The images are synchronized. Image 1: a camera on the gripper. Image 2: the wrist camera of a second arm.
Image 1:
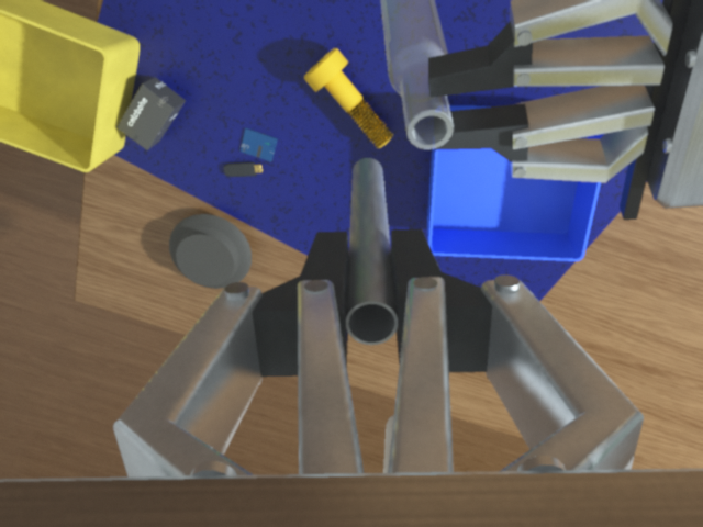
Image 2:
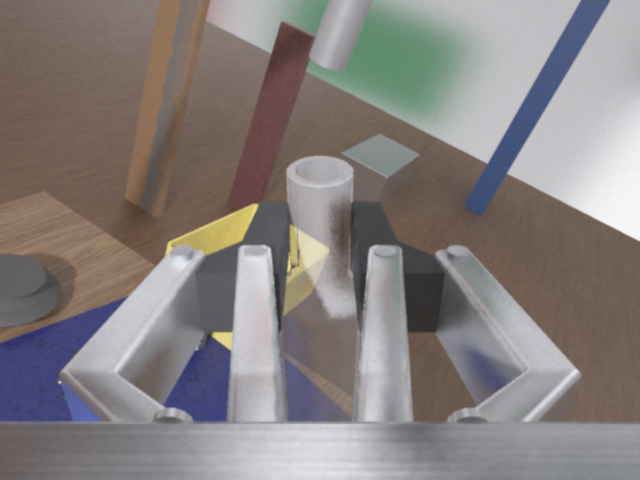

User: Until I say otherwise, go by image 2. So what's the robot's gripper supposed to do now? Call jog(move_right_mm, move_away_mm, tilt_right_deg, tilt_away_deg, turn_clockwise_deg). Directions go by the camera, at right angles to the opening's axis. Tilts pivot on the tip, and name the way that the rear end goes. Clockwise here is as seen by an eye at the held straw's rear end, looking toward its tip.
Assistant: jog(-1.7, -23.6, -21, 2, 0)
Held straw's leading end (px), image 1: [367, 172]
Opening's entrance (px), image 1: [429, 130]
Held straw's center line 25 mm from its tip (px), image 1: [368, 198]
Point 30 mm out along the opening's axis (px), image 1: [439, 183]
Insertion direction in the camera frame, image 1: [-0.01, -0.74, 0.67]
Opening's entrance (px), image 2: [319, 169]
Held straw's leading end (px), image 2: [327, 62]
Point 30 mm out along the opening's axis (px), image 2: [319, 49]
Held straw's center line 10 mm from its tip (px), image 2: [340, 26]
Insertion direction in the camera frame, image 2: [0.00, 0.82, 0.57]
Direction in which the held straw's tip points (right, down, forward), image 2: [-0.35, 0.75, 0.56]
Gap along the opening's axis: 20.5 mm
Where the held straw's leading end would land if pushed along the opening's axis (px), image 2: [326, 133]
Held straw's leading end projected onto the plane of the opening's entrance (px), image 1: [365, 137]
